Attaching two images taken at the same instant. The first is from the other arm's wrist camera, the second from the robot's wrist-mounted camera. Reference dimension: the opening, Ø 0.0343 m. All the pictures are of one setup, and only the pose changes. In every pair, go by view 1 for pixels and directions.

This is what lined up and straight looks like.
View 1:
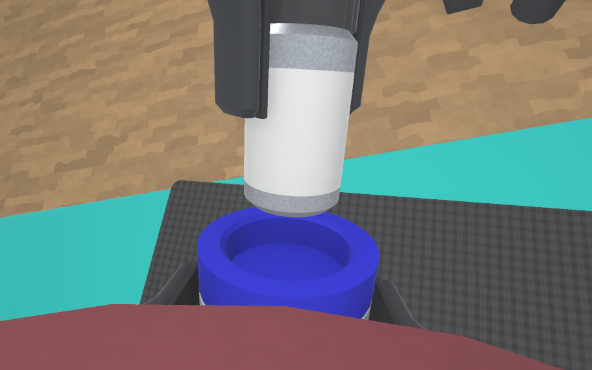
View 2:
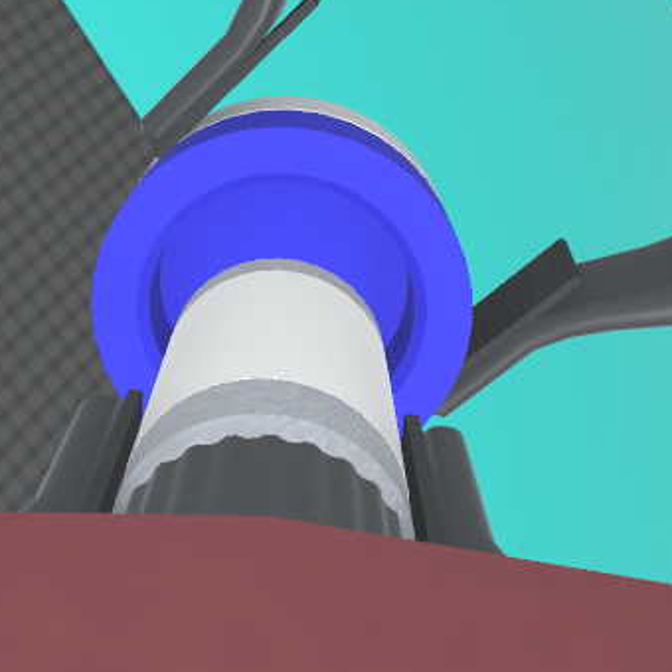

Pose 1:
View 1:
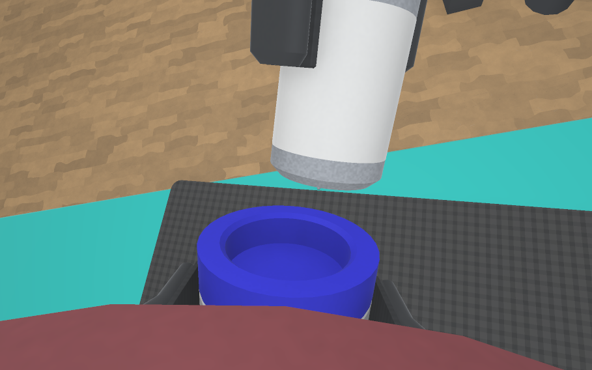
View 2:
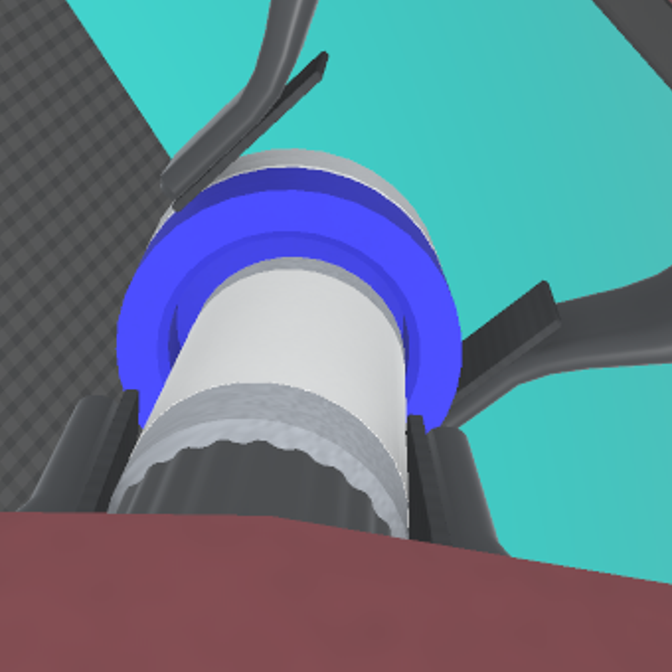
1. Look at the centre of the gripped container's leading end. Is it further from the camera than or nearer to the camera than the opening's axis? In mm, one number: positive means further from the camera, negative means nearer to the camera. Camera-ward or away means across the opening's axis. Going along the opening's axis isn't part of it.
-8.8
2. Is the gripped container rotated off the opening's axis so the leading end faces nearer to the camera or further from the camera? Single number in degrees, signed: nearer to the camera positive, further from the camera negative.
3

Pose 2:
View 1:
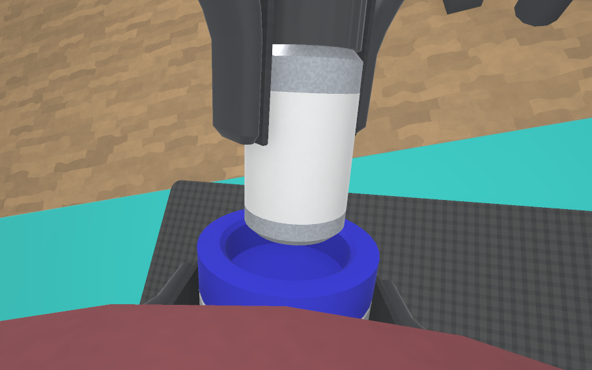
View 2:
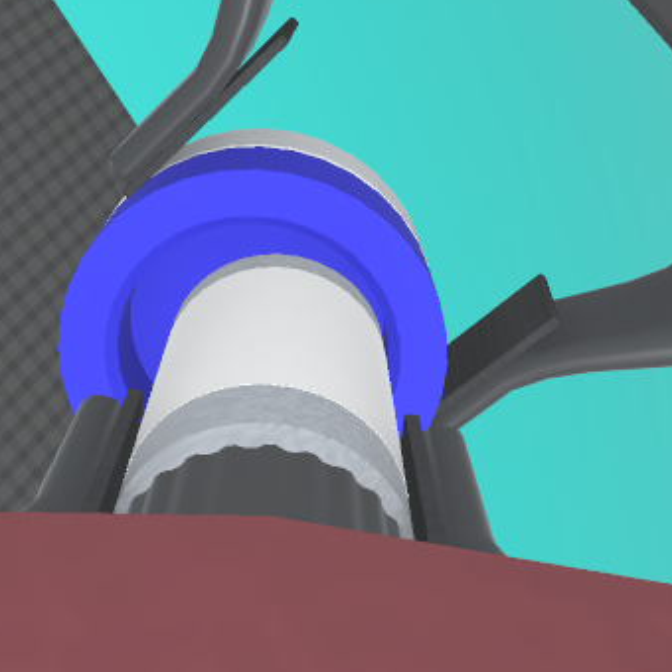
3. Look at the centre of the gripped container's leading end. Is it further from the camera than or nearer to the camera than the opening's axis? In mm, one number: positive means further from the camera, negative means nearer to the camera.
-6.0
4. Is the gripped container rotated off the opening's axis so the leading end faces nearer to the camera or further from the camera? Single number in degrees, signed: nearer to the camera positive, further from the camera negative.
1

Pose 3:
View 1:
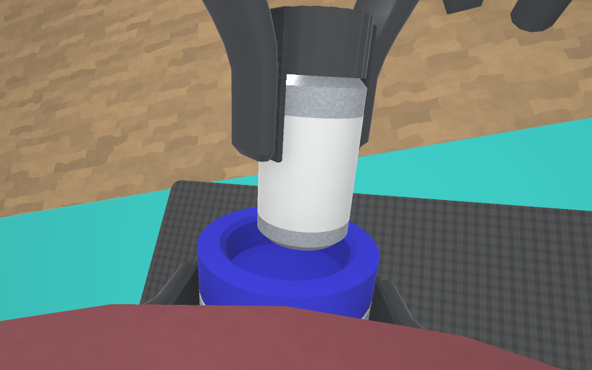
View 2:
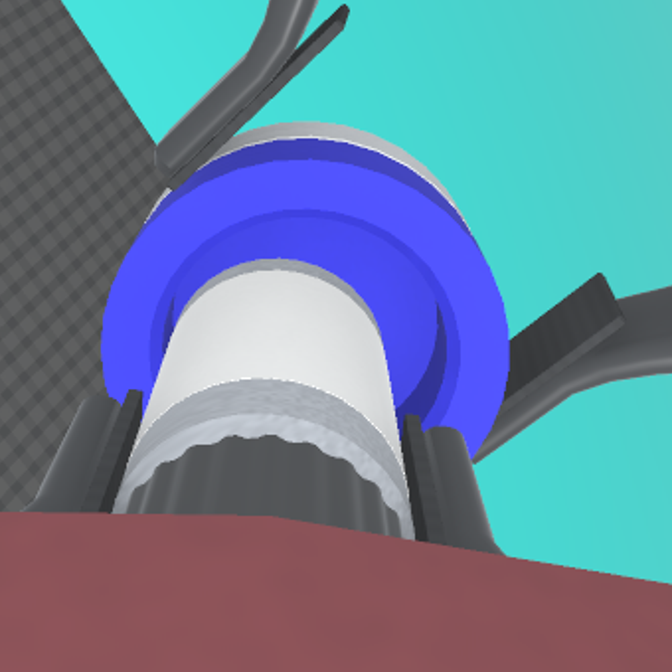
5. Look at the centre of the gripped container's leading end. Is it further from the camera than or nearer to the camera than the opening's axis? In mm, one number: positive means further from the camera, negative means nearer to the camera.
0.9
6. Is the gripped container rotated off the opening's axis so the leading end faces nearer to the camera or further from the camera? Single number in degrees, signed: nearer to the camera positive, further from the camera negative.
0

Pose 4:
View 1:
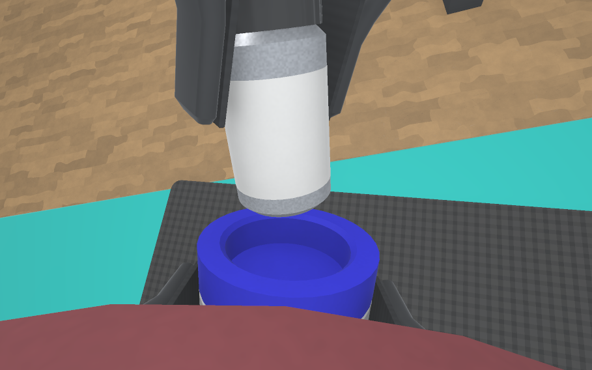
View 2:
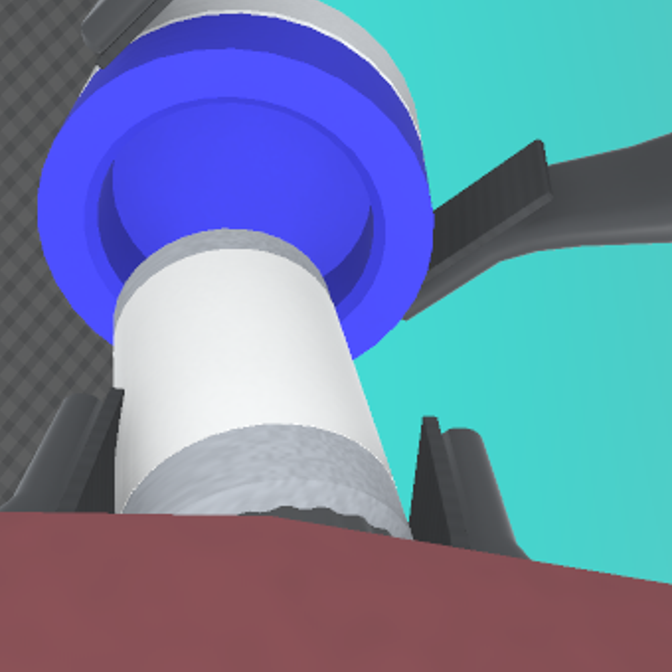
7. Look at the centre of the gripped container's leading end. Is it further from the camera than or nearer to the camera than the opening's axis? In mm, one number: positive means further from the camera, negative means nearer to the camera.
2.2
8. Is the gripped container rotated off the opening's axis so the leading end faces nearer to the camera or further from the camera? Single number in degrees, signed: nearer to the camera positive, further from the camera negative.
-8
